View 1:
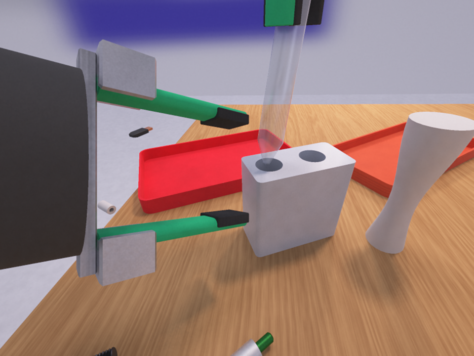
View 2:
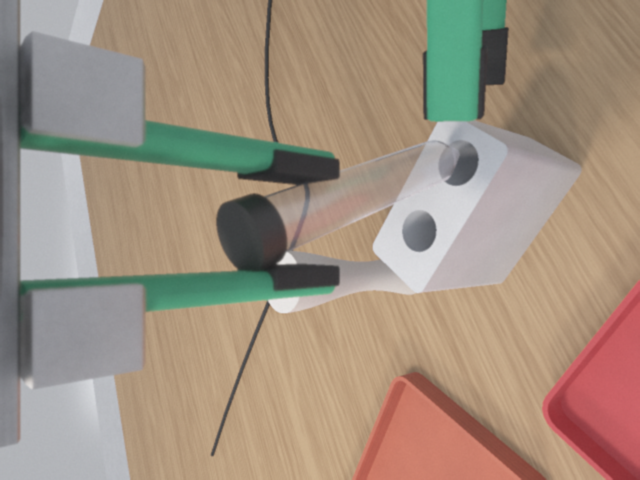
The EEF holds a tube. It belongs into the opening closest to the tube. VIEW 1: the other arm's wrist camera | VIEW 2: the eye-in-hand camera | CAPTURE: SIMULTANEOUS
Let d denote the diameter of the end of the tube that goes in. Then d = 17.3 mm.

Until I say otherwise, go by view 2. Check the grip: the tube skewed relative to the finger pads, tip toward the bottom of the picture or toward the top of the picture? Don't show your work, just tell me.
up
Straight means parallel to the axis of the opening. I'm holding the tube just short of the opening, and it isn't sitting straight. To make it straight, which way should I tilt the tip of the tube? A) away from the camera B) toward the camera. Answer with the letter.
B
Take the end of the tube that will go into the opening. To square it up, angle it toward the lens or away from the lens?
Toward the lens
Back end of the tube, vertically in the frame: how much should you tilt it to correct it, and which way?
17.2°, up
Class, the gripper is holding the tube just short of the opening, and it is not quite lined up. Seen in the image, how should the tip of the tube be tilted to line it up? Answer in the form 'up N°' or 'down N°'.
down 17.2°
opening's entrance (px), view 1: (268, 164)
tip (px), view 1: (266, 163)
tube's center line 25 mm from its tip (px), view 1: (272, 126)
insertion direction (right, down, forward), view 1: [0.04, 0.83, 0.55]
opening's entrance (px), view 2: (457, 163)
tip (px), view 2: (454, 154)
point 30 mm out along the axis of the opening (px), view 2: (413, 154)
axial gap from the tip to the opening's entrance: 2.4 mm
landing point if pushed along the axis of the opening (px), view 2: (458, 154)
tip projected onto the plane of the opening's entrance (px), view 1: (266, 166)
